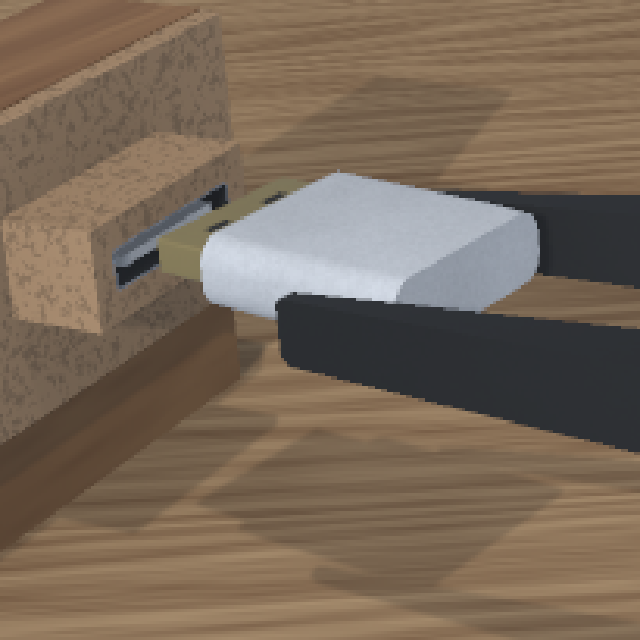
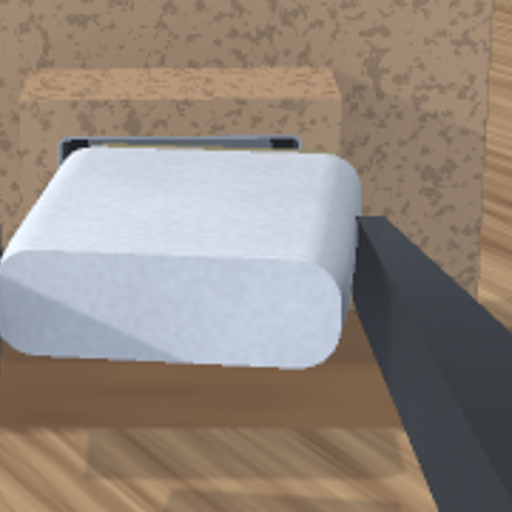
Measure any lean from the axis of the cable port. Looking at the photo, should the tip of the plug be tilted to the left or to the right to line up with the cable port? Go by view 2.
To the left.

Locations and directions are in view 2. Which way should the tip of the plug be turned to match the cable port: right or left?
Left

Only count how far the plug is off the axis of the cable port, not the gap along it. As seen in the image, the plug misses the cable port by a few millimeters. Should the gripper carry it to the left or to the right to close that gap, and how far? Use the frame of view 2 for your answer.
To the left, 4.2 mm

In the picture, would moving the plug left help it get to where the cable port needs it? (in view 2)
Yes
